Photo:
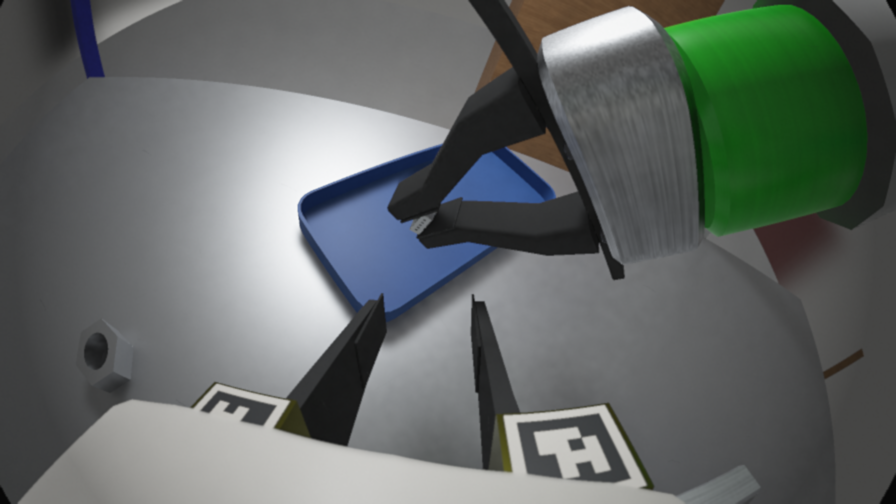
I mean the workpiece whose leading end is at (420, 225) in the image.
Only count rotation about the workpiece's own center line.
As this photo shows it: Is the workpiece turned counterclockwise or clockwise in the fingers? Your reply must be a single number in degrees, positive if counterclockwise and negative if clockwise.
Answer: 25
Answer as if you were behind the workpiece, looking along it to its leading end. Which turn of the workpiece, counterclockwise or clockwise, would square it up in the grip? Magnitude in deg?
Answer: counterclockwise, 25°
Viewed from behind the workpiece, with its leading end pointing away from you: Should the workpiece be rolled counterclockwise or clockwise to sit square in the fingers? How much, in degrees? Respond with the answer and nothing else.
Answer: counterclockwise, 25°
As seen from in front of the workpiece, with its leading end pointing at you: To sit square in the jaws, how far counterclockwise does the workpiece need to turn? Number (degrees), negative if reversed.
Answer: -25
